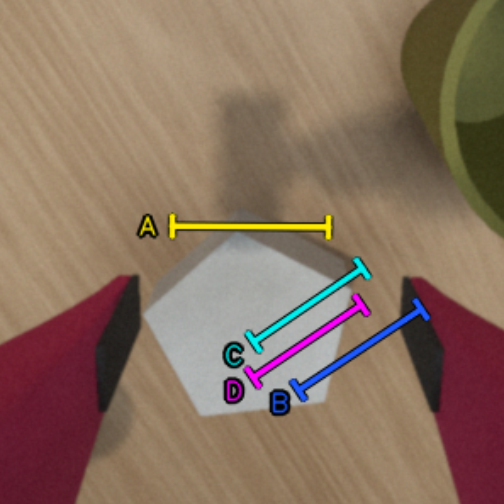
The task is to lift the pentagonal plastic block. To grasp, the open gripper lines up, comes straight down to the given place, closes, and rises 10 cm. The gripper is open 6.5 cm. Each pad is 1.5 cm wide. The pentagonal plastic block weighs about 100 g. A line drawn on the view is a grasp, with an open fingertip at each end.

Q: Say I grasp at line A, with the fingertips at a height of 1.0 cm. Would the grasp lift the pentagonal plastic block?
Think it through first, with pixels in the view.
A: Open fingertips: [172, 226] and [328, 227]
Way in: clear.
The fingers overlap it by 1.5 cm from their tips.
They meet a corner or a slope.
That's too steep for friction to hold.
Answer: No.
